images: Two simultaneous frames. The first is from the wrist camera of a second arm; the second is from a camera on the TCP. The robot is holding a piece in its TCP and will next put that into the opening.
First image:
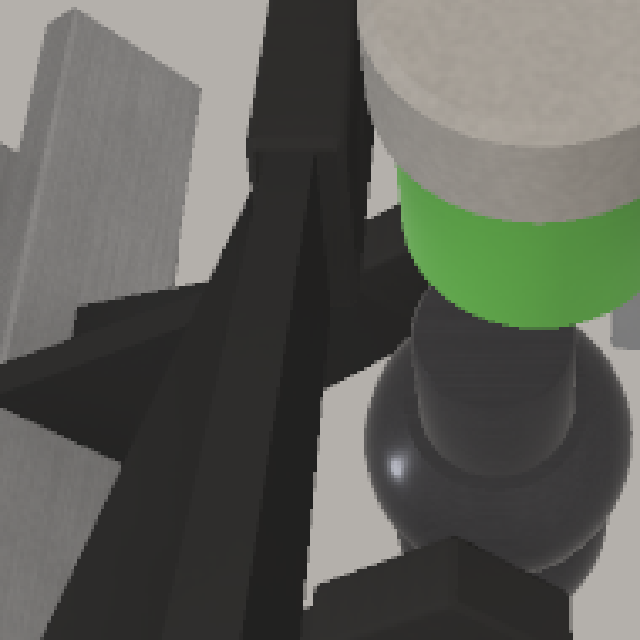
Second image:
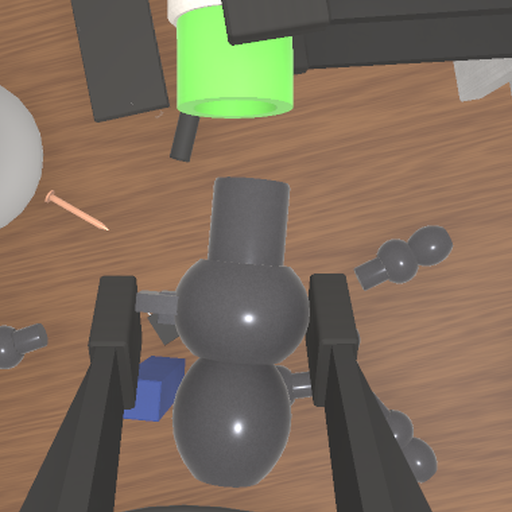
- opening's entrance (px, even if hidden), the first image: [538, 205]
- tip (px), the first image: [493, 330]
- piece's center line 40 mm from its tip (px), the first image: [502, 516]
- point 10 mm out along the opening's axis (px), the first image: [538, 281]
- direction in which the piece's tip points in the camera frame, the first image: [0.00, -0.61, -0.79]
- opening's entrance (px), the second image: [235, 108]
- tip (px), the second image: [252, 181]
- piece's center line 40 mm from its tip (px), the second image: [230, 429]
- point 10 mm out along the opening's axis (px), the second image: [235, 168]
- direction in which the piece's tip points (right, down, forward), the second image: [0.09, -1.00, 0.02]
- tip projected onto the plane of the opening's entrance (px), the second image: [251, 104]
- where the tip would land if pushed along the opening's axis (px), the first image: [490, 238]

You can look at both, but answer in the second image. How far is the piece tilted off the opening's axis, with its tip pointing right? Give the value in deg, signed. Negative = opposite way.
6

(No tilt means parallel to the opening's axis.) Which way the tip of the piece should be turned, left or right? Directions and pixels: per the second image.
It should be turned to the left.

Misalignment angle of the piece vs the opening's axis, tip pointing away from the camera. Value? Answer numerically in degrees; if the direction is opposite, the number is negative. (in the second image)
0

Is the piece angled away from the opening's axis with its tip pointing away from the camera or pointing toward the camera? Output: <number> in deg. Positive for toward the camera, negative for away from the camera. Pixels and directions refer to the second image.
0

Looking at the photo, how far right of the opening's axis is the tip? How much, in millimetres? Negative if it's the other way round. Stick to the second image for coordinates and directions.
2.7

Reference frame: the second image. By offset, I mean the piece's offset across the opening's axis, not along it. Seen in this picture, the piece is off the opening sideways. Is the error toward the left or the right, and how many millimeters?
Toward the right, 2.7 mm

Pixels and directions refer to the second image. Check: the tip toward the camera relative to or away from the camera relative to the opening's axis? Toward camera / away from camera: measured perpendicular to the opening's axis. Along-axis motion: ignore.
toward
